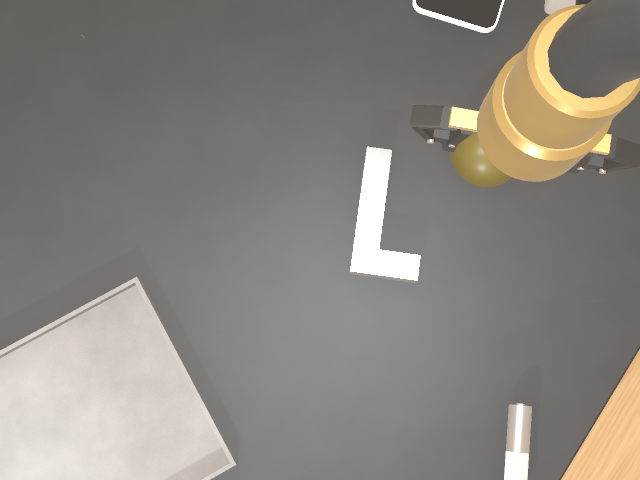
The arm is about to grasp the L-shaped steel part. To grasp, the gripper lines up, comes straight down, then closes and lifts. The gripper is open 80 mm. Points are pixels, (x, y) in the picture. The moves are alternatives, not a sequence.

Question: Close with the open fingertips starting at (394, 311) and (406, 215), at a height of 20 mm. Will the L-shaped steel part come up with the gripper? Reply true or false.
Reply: false

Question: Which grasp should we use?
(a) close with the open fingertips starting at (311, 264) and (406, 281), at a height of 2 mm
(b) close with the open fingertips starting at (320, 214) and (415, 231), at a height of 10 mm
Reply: (b)

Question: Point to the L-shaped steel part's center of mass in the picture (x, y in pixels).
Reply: (377, 225)

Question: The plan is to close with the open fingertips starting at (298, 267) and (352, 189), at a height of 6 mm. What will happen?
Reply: A finger hits the L-shaped steel part on the way in.

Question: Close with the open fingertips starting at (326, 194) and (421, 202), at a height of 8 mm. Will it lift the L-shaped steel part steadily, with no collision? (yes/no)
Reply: yes

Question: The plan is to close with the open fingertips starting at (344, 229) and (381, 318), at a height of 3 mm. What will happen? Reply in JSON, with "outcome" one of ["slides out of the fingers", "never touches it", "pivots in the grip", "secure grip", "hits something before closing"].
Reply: {"outcome": "slides out of the fingers"}

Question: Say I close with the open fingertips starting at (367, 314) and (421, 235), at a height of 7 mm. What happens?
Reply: It swings in the fingers, since they grip too far from its center of mass.

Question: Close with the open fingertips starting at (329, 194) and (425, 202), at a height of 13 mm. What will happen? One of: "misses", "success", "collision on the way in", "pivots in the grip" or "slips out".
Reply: success
